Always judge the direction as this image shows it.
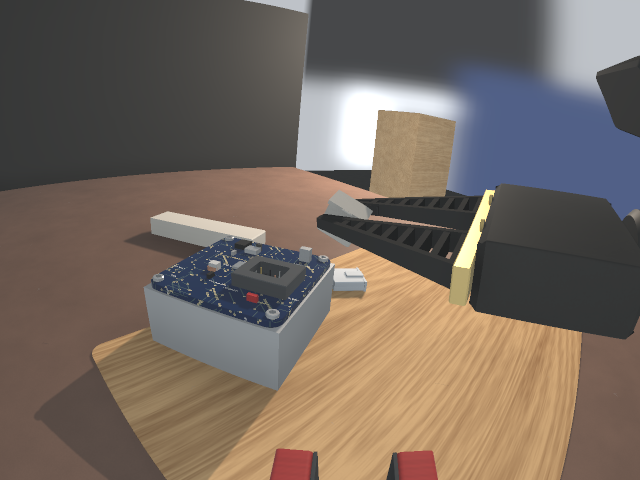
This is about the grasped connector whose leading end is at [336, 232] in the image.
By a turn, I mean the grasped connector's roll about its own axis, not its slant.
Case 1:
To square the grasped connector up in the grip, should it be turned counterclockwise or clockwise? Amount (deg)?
clockwise, 11°
